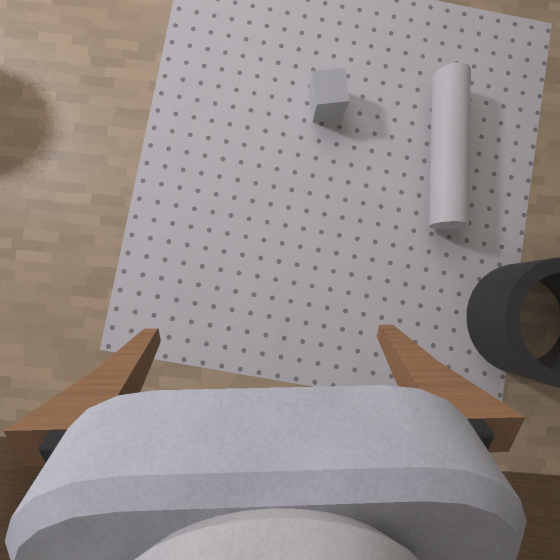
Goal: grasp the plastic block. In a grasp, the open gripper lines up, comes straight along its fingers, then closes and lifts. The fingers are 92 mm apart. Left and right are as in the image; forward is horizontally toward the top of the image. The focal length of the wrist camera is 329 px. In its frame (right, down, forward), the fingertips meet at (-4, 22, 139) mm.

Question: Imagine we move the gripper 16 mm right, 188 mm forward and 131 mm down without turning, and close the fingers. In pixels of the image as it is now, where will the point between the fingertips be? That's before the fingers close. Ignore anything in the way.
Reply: (288, 95)

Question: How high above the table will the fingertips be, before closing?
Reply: 17 mm

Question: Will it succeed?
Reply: No.
